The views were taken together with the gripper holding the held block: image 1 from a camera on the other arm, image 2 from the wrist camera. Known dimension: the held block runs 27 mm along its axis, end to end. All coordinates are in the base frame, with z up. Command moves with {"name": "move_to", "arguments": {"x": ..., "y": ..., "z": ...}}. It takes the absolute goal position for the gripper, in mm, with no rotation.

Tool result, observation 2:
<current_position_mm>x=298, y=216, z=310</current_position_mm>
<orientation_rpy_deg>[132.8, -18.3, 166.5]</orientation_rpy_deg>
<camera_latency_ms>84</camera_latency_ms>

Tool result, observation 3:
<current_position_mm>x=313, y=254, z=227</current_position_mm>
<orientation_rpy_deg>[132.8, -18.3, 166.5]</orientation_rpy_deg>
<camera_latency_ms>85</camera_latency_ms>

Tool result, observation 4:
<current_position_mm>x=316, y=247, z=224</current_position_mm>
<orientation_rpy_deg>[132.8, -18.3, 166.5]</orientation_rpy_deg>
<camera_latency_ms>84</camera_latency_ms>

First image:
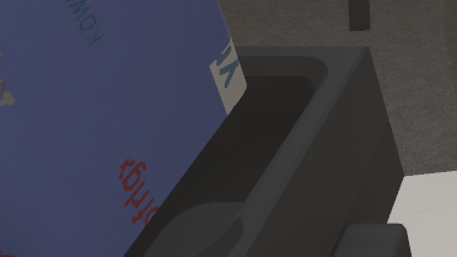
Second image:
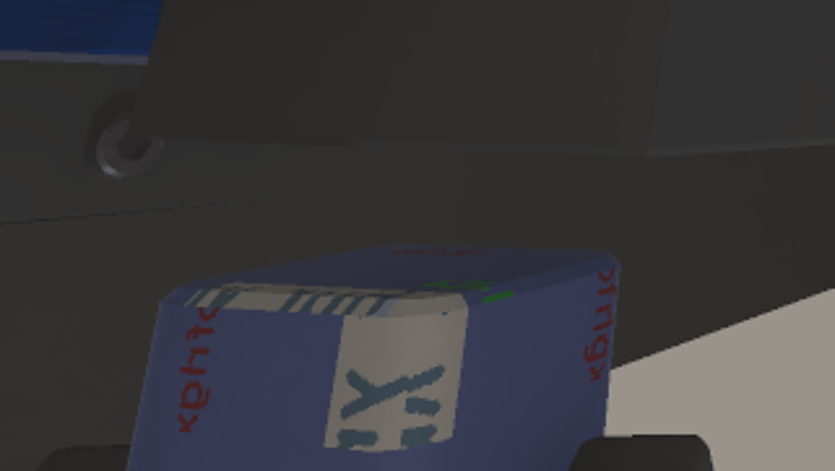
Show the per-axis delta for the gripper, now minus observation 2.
x=18, y=31, z=-86

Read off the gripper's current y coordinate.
247 mm

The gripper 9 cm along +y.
{"name": "move_to", "arguments": {"x": 316, "y": 337, "z": 224}}
